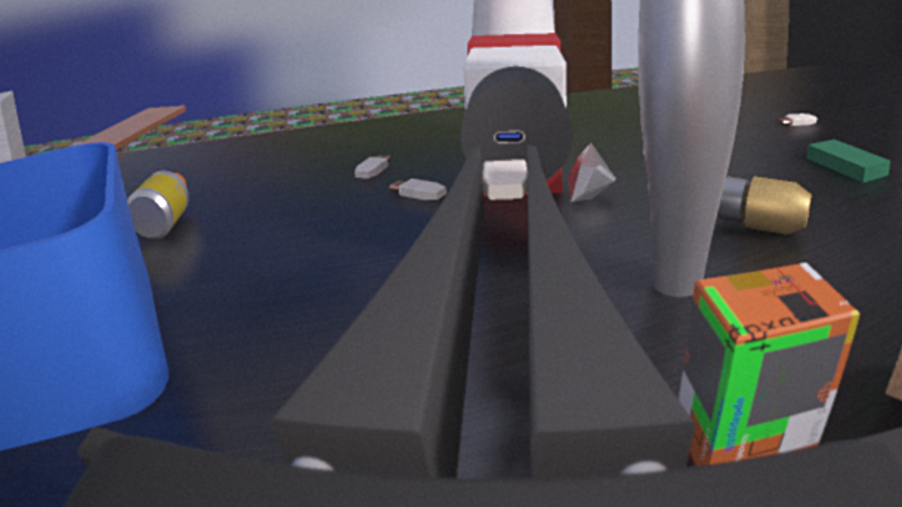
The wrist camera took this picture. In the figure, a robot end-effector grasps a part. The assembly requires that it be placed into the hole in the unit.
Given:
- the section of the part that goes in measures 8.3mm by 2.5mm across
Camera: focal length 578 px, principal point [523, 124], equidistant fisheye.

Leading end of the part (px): [504, 163]
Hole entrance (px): [509, 137]
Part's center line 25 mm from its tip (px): [505, 188]
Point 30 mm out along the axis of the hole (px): [509, 169]
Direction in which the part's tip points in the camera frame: [-0.04, -0.18, 0.98]
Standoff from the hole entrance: 0.0178 m
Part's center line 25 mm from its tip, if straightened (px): [503, 196]
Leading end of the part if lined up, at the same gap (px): [509, 154]
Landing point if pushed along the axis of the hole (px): [505, 144]

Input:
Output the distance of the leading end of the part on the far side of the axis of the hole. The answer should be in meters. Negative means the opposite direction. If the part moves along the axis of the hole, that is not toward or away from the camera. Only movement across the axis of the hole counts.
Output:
0.0025

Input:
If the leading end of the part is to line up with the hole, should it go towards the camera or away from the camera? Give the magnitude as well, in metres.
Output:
Towards, 0.0025 m

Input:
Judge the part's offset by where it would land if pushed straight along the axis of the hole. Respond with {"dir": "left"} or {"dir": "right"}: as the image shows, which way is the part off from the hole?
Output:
{"dir": "left"}

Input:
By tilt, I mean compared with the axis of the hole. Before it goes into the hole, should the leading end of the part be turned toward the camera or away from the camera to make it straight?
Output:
toward

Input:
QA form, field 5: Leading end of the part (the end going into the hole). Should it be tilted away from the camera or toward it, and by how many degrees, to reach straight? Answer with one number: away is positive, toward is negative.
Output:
-5°
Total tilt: 5°
